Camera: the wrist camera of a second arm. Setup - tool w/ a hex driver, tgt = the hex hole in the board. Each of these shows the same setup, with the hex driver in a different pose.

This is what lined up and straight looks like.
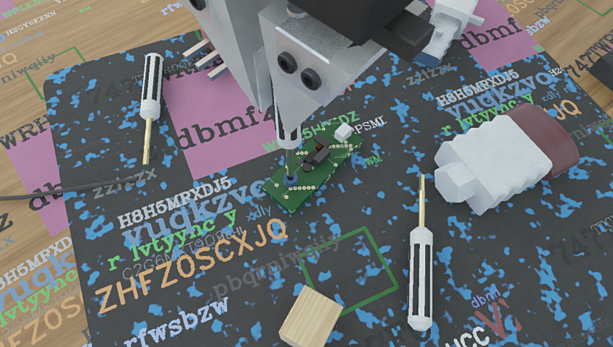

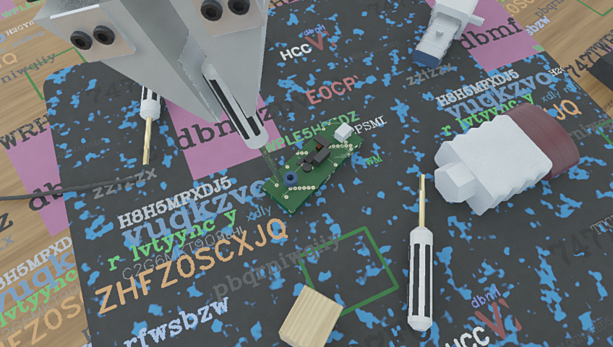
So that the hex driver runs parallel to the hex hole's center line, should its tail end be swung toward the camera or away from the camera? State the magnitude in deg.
toward, 9°
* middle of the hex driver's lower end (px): [280, 180]

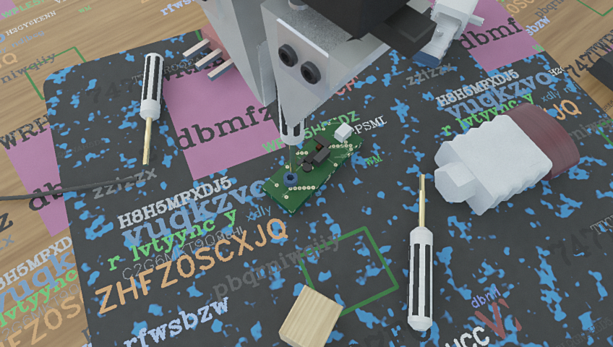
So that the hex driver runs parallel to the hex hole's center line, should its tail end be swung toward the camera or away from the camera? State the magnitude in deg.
0°
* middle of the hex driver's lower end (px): [293, 171]

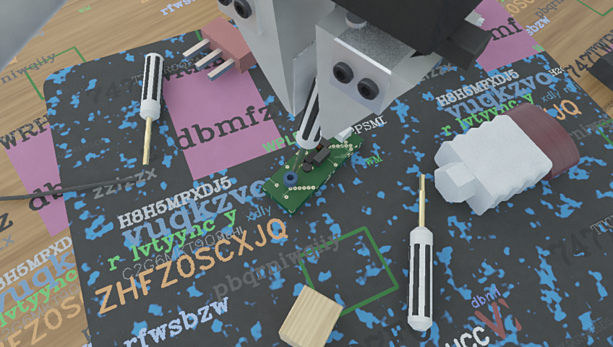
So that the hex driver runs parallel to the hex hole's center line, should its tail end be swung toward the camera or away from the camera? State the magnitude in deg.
away, 3°
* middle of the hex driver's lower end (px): [295, 170]

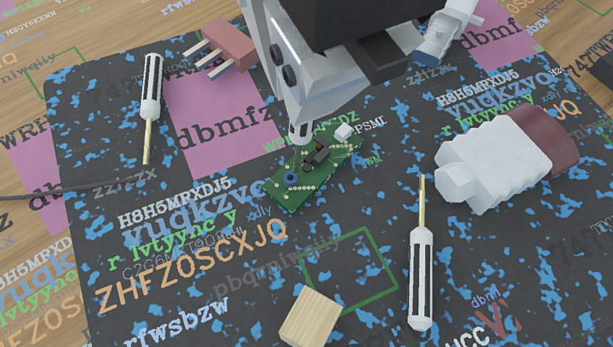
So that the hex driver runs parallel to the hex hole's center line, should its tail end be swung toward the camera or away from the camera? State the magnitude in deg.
toward, 1°
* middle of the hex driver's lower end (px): [295, 171]

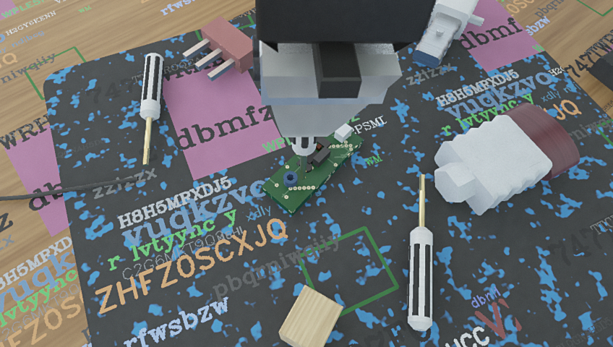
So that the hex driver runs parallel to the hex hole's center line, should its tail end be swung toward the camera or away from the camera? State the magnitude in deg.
away, 2°
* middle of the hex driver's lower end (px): [302, 177]

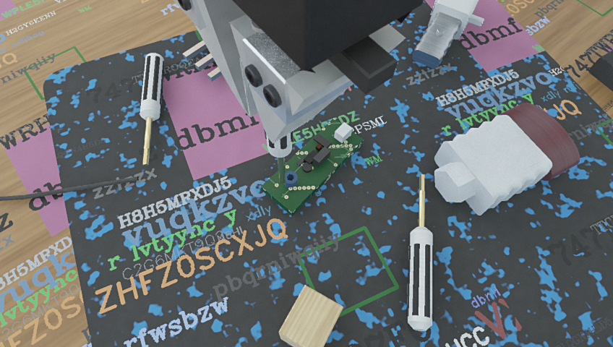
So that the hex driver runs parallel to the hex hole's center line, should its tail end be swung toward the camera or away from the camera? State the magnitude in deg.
0°
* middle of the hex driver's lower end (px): [282, 181]

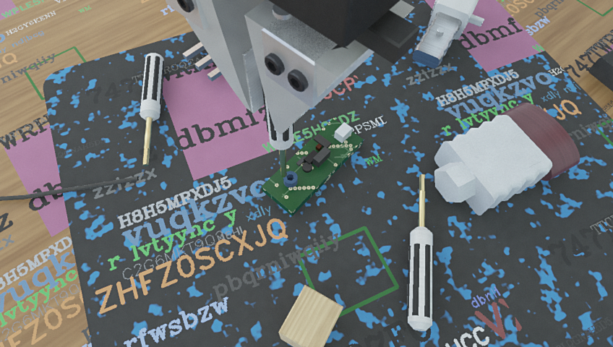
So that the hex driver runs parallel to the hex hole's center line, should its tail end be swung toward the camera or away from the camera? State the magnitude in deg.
0°
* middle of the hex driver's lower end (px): [283, 175]
